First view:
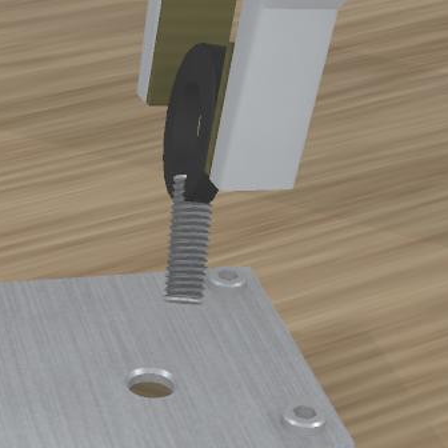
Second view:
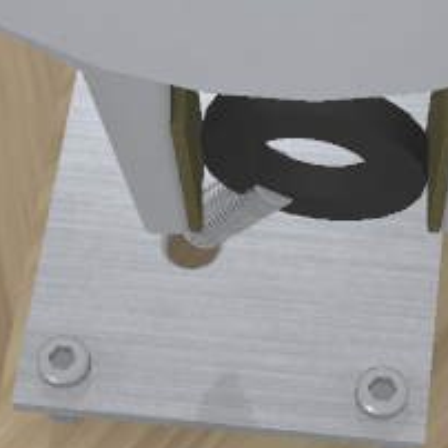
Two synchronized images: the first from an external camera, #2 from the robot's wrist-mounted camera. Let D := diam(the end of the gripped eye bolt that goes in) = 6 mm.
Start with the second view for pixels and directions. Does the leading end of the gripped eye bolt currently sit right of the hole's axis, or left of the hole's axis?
Right

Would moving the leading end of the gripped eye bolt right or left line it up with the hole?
Left

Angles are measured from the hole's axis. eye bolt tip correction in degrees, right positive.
28.7

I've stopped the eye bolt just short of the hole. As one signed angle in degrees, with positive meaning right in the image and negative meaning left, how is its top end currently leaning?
28.7°

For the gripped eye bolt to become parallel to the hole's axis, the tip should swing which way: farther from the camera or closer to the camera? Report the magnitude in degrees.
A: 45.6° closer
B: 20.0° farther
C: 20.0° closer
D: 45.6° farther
C

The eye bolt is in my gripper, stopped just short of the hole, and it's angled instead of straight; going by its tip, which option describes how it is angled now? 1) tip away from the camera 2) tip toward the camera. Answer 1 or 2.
1

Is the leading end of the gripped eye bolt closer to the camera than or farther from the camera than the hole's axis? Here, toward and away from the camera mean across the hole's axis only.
Closer

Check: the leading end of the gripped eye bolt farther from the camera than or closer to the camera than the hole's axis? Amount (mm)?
5.0 mm closer
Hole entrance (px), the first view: (151, 382)
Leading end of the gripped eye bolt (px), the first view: (183, 302)
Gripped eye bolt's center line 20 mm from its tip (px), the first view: (196, 159)
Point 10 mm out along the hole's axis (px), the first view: (156, 322)
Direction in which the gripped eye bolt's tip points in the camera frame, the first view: [-0.09, 1.00, 0.00]
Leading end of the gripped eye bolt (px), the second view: (201, 223)
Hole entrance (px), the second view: (192, 242)
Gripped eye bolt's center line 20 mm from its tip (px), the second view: (290, 168)
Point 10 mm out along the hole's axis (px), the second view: (184, 193)
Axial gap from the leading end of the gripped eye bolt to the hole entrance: 11.2 mm
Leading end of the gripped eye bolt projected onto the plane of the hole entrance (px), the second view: (209, 276)
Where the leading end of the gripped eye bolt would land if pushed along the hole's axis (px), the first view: (177, 369)
